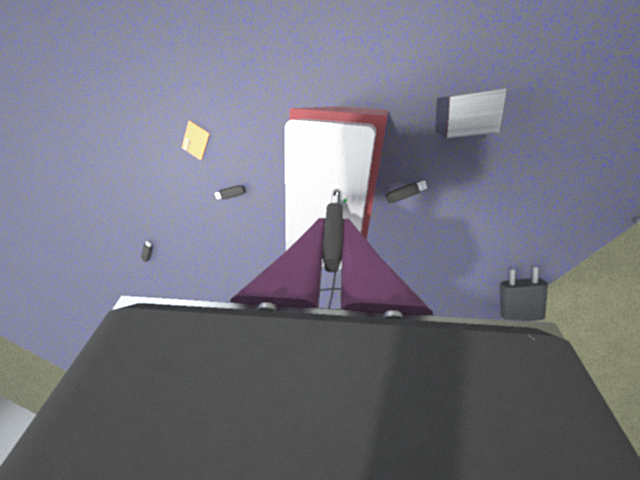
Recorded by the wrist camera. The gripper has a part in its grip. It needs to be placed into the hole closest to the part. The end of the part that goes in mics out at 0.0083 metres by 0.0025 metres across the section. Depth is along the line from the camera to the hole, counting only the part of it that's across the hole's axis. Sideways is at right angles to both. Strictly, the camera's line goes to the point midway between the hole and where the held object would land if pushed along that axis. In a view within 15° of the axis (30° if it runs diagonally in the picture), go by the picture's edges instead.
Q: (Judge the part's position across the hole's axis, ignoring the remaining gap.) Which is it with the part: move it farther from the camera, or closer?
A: Move it closer to the camera, 1.4 mm.
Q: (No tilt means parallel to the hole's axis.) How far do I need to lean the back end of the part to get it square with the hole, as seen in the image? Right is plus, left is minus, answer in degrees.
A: -16°
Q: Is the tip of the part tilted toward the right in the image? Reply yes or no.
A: no
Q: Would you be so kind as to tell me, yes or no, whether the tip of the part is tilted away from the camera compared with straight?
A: No
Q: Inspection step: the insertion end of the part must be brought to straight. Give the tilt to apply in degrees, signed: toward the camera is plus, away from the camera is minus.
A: -13°
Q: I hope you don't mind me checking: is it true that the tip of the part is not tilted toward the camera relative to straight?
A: No
